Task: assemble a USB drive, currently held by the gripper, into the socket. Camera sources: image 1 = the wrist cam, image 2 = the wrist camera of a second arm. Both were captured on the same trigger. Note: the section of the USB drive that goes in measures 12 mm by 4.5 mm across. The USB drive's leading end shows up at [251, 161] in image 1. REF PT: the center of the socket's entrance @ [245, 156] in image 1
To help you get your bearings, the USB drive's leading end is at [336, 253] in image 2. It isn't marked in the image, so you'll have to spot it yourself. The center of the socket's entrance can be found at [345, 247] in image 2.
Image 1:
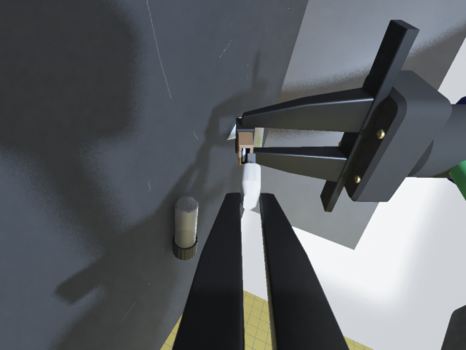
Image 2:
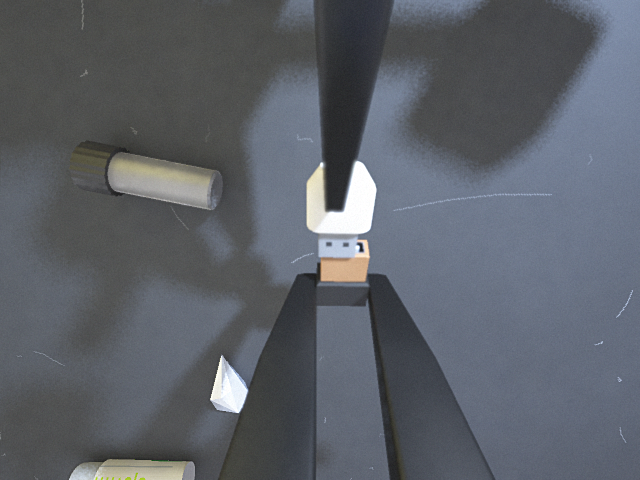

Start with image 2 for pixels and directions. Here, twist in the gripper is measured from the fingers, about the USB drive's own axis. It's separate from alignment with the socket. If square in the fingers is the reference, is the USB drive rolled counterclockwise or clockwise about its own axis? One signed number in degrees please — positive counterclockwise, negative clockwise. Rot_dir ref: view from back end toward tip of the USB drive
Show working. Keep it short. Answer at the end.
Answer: Across its tip, its midline runs from [317, 252] to [354, 253]
Square in the fingers, that would run from [317, 252] to [354, 253]
So it's rolled about 0°
Answer: 0

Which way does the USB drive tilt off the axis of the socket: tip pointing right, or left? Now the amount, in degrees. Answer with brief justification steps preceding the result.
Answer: Tip at [336, 253]
10 mm back along its center line: [337, 229]
If it were straight, that would be at [337, 230]
The difference has a component of 0.1 px left
At about 3.25 px/mm, that's 0.1 / 3.25 = 0.0 mm
Its back end leans asin(0.0 / 10) = 0° that way
Answer: 0°

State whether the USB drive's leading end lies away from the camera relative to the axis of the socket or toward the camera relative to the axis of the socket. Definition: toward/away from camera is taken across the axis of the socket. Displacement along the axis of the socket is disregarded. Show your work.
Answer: Image 2: tip at [336, 253], socket at [345, 247]
Image 1: tip at [251, 161], socket at [245, 156]
Let g be the gap along the axis, d the offset away from image 2's camera, and s the offset to the right in image 2
s ≈ -2.7 mm
In image 2 it looks -2.2 mm out along the axis: 0.71 g + 0.71 d + 0.01 s = -2.2
In image 1 it looks 3.1 mm across the axis (right is positive): -0.98 d + 0.2 s = 3.1
Solving: g = 0.7 mm, d = -3.7 mm
Answer: Toward

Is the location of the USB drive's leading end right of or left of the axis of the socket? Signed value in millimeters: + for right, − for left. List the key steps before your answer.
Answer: Tip at [336, 253], socket at [345, 247]
Gap along the axis ≈ 0.6 mm
Pushed straight in, it lands at [336, 254]
Its miss has a component of 8.2 px left
Scale that way ≈ 3.01 px/mm
Offset = 8.2 / 3.01 = 2.7 mm
Answer: -2.7
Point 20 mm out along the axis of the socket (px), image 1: [246, 181]
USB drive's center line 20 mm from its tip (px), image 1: [250, 186]
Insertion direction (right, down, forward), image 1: [0.00, -0.70, 0.71]
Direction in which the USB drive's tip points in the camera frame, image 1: [0.07, -0.70, 0.71]
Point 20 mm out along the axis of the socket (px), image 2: [349, 199]
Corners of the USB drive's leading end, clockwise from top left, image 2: [317, 248], [354, 248], [355, 258], [317, 257]
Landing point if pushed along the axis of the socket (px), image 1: [250, 160]
